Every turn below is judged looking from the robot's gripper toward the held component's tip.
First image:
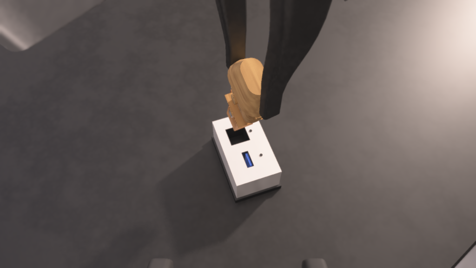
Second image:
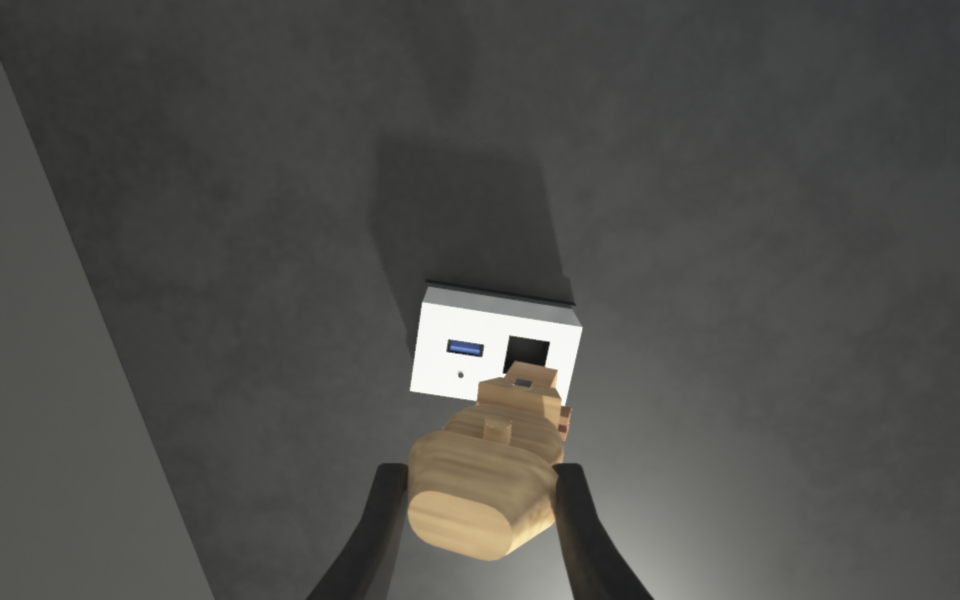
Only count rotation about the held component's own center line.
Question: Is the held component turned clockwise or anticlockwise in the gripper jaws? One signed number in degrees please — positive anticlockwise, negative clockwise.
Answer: -6
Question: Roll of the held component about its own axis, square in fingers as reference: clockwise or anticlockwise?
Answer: Clockwise
